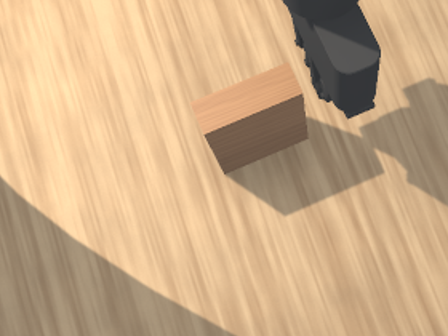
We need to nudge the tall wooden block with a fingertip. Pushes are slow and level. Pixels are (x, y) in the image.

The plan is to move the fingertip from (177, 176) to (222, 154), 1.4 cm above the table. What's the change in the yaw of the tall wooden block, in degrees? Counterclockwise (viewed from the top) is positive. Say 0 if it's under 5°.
0
